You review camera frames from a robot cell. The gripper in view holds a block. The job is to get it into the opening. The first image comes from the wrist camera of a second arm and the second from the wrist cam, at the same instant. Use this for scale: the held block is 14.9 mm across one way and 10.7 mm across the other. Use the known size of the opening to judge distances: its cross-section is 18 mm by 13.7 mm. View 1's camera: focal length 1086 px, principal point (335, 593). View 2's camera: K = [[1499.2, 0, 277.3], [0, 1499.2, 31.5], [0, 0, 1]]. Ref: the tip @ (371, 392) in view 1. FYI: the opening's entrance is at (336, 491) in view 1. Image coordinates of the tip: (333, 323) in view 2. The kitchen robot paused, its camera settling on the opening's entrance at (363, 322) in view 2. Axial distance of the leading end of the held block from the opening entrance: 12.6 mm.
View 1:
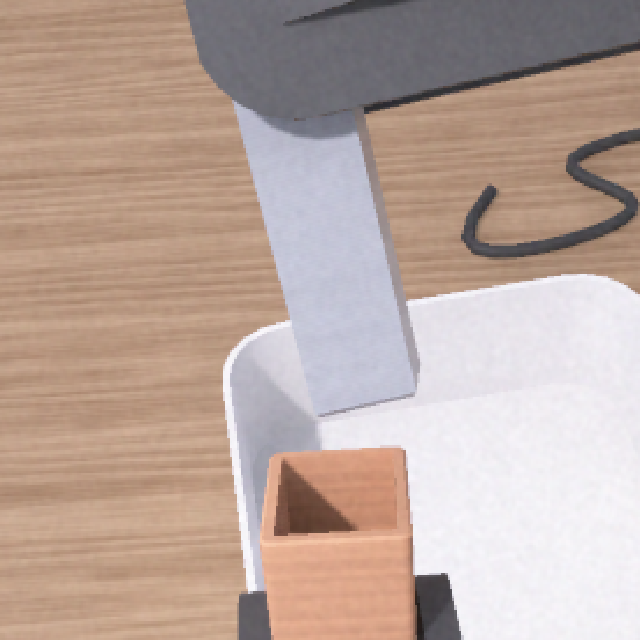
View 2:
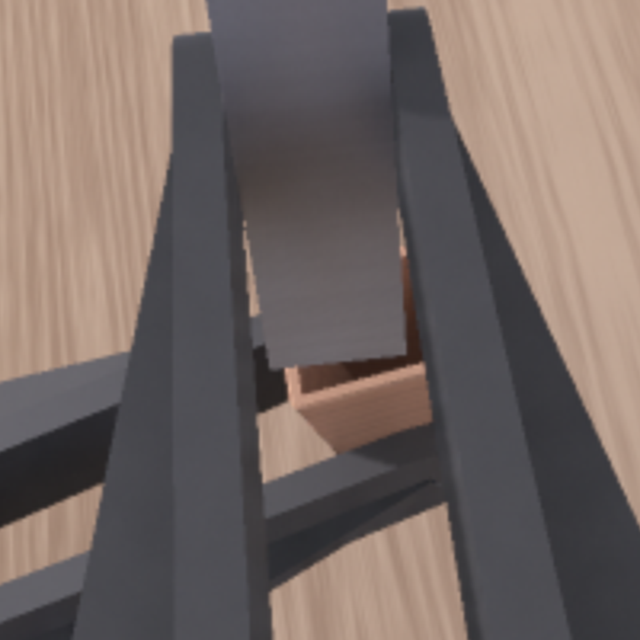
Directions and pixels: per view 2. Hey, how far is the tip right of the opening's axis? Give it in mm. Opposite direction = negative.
0
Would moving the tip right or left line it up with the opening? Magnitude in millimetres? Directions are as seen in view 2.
0 mm
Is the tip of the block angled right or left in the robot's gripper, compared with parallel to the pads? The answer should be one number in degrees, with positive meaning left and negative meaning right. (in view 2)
0
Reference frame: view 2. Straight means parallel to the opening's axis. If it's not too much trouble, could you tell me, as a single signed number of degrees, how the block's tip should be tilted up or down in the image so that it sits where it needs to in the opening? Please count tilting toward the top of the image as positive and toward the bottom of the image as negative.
+12°
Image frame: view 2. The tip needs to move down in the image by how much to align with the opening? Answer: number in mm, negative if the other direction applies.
-5
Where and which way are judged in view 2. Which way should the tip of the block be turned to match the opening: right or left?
Right
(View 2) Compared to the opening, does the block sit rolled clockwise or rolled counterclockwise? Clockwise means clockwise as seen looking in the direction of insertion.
clockwise
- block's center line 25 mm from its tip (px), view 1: (313, 151)
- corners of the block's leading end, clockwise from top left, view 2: (268, 294), (390, 280), (401, 353), (274, 368)
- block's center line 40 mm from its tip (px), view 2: (305, 79)
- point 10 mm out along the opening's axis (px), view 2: (341, 291)
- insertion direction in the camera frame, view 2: [0.30, 0.51, 0.80]
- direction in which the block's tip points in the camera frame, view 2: [0.09, 0.70, 0.71]
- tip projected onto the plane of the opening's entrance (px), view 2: (362, 361)
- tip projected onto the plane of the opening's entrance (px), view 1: (377, 493)
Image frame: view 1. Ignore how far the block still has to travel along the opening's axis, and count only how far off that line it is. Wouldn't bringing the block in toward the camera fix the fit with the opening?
No
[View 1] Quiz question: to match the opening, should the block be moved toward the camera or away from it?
Away from it
